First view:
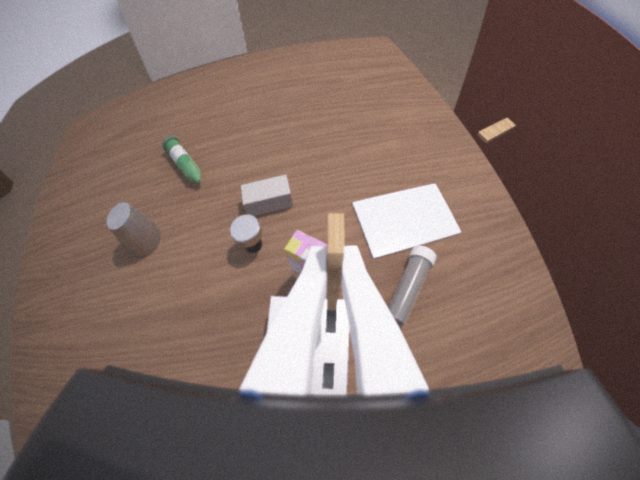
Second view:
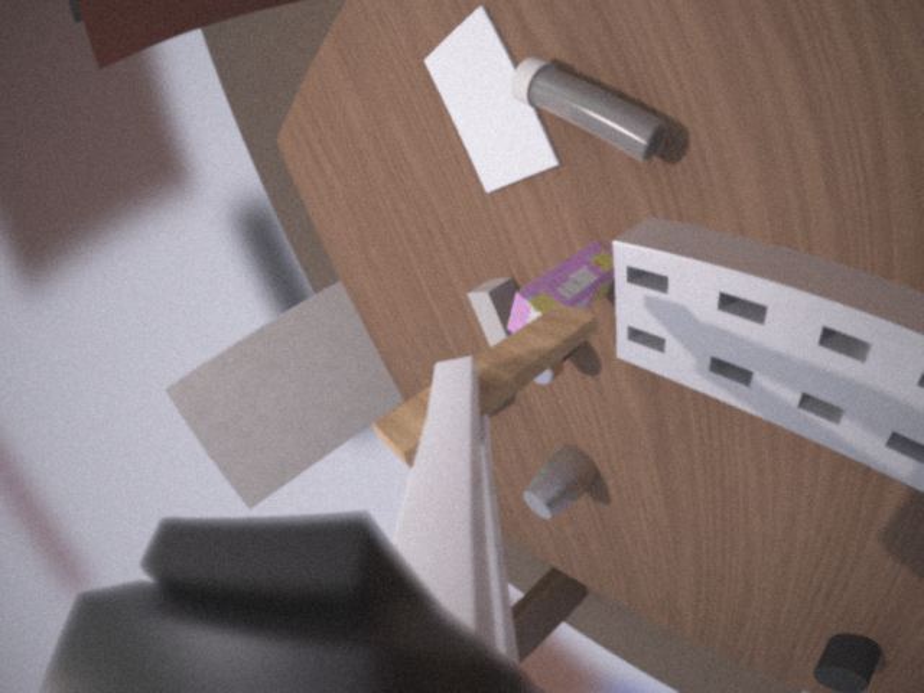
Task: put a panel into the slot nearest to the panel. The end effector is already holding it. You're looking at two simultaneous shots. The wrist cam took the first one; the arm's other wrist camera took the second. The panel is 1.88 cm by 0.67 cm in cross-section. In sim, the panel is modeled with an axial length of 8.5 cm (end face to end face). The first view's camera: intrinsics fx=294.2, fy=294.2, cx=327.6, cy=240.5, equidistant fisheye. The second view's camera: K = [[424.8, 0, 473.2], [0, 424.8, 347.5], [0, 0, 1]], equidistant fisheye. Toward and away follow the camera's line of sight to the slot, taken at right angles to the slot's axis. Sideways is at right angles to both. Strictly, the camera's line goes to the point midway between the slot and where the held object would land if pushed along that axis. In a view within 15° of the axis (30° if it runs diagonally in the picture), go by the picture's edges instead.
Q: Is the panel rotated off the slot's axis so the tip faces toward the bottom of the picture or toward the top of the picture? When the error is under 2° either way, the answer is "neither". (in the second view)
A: down
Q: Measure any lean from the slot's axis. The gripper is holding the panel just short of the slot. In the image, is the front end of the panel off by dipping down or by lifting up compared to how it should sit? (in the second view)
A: down
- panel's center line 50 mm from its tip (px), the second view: [479, 385]
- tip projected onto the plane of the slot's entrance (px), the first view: [332, 309]
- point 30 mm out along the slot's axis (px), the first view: [330, 311]
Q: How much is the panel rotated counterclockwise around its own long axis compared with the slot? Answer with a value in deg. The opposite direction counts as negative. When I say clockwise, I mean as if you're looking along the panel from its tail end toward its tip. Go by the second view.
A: 2
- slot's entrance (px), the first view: [331, 320]
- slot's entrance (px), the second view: [646, 279]
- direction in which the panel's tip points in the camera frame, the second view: [0.76, -0.48, 0.44]
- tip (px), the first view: [331, 296]
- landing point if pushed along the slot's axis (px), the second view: [630, 274]
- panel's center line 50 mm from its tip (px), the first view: [333, 266]
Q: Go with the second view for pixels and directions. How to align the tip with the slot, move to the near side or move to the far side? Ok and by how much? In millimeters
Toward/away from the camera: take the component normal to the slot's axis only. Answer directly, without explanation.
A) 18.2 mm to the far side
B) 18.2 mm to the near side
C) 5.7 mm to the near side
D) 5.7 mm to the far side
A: C
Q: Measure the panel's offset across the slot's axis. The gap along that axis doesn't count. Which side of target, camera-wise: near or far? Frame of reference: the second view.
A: Far.
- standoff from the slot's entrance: 39.5 mm
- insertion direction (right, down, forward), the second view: [0.73, -0.51, 0.45]
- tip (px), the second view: [578, 316]
